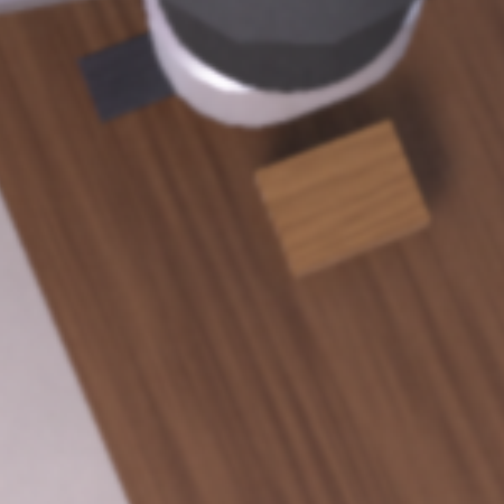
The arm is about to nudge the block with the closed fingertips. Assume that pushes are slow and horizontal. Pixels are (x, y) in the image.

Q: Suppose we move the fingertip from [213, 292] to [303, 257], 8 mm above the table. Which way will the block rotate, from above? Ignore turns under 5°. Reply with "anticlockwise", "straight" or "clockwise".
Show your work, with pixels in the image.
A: In the image, it goes mostly right.
The center of mass is at [341, 199].
The push's line passes below the center of mass.
Pushing right, below the center of mass, turns it counterclockwise.
Answer: anticlockwise
